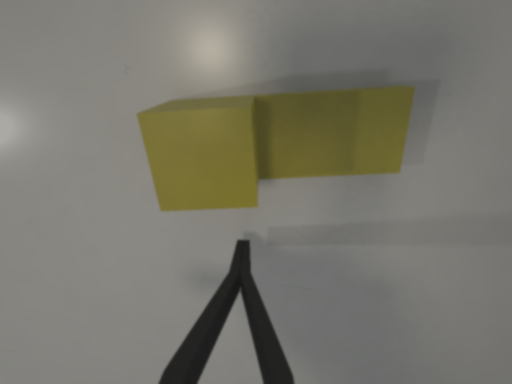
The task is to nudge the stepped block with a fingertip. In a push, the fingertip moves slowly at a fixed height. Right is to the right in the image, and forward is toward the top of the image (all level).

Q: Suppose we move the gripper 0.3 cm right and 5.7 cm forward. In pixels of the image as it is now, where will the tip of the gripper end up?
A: [247, 168]

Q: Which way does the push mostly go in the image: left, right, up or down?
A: up

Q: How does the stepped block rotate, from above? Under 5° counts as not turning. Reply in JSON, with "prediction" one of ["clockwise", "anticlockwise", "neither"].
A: {"prediction": "neither"}
